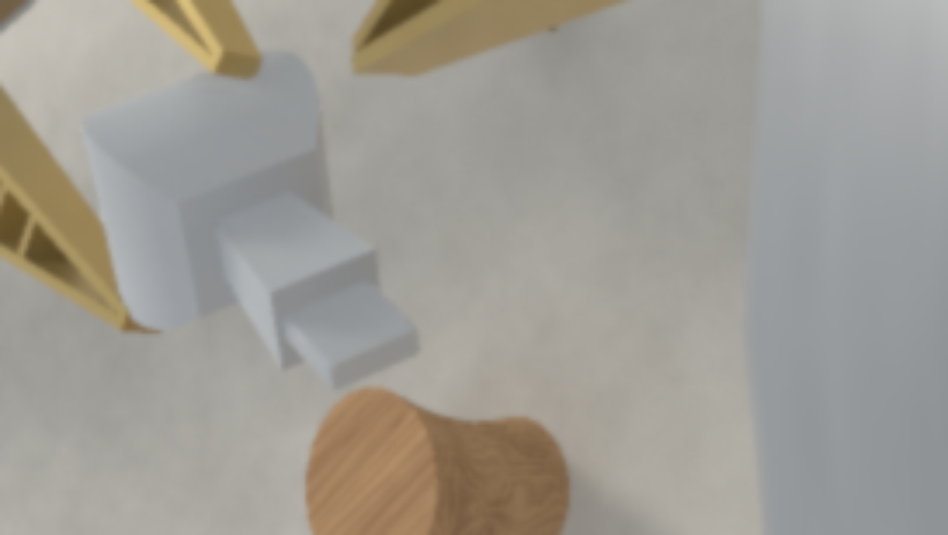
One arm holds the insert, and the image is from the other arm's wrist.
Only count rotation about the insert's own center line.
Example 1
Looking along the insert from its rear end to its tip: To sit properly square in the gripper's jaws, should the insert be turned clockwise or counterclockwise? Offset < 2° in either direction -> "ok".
Counterclockwise

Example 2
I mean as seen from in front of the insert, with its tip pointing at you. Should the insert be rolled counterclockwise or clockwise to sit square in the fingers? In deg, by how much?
Clockwise, 31°

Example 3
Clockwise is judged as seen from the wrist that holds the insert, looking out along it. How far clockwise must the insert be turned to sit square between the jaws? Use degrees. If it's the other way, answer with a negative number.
-31

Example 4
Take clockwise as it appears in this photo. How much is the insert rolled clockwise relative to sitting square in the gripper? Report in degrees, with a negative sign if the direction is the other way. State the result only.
-31
